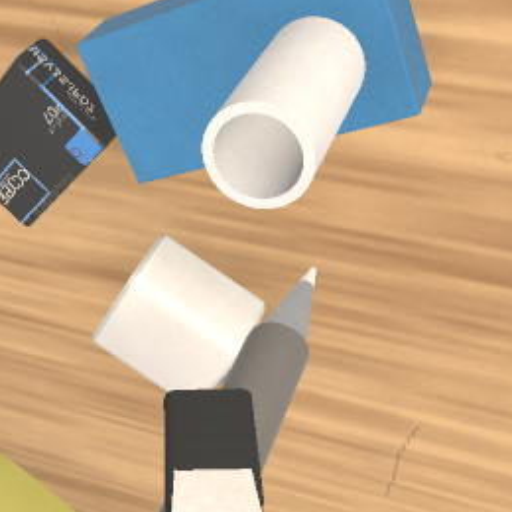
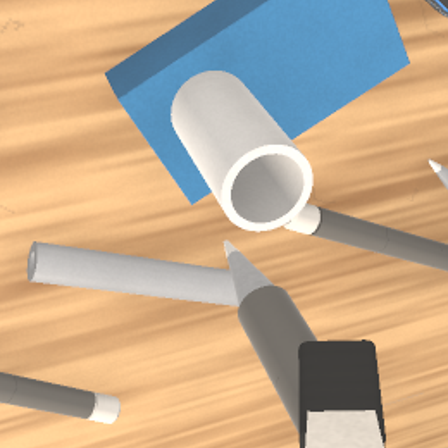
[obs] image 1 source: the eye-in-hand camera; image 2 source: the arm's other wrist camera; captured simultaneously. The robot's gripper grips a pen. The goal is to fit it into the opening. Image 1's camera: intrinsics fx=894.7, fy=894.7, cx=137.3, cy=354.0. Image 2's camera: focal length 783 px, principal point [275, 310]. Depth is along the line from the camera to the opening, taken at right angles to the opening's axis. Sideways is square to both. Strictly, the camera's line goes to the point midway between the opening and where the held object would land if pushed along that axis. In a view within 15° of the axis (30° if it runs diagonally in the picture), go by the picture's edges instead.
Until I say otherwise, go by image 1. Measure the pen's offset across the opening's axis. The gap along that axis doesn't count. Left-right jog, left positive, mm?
16.2 mm
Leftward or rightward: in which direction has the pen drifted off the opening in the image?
Rightward
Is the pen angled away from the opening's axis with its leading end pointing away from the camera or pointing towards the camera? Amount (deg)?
0°
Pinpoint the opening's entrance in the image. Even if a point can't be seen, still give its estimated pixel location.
[257, 157]
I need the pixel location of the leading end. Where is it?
[313, 269]
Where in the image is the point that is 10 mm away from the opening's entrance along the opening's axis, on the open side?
[239, 185]
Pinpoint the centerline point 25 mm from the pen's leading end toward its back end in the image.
[265, 374]
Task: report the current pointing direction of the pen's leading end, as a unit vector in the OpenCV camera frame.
[0.38, -0.61, 0.69]
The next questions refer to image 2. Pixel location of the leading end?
[225, 242]
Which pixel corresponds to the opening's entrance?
[267, 189]
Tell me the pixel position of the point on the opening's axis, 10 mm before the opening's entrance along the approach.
[285, 214]
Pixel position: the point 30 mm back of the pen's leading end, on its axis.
[289, 351]
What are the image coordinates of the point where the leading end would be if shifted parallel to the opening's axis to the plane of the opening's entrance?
[192, 183]
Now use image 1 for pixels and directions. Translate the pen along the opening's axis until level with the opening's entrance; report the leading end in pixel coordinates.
[345, 199]
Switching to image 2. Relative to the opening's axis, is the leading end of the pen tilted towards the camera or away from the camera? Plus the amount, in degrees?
0°
